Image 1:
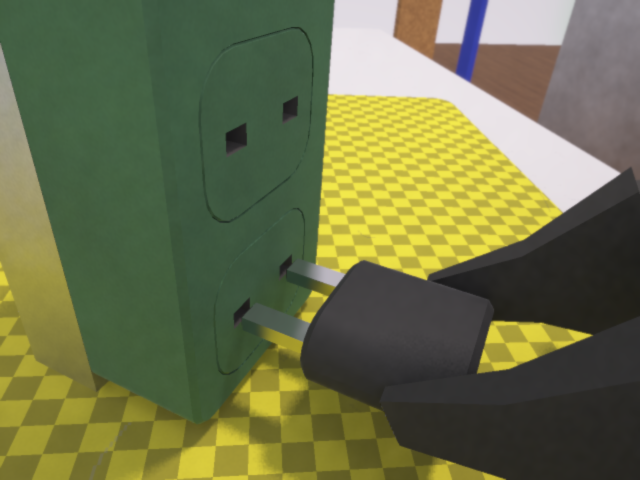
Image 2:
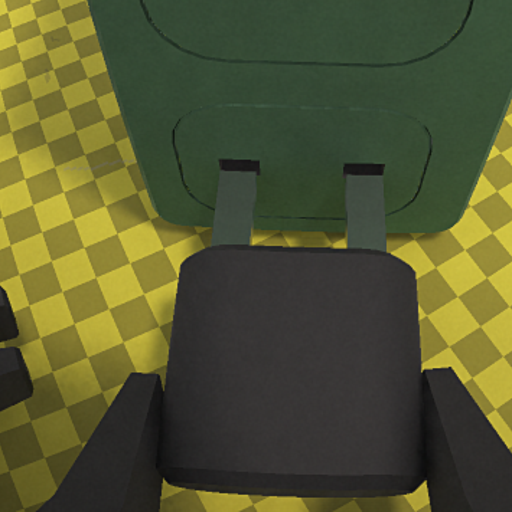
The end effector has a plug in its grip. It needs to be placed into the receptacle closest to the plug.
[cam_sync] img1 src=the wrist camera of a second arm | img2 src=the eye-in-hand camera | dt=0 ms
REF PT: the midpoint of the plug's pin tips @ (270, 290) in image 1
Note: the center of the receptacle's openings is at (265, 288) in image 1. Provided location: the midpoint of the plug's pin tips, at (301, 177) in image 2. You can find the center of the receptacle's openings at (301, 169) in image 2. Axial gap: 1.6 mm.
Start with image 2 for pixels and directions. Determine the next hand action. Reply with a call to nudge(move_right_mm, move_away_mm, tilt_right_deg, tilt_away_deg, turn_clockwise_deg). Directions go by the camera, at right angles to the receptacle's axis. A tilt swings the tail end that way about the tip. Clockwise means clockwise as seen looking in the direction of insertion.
nudge(0.0, -0.2, 0, 0, 0)
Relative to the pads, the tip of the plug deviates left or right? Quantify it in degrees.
3° right
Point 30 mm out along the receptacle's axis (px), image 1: (372, 327)
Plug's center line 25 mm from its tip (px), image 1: (358, 323)
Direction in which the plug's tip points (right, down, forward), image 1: [-0.90, -0.28, 0.33]
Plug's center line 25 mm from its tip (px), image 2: (296, 310)
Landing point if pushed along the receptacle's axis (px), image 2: (301, 170)
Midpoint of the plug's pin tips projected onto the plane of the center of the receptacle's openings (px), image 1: (265, 288)
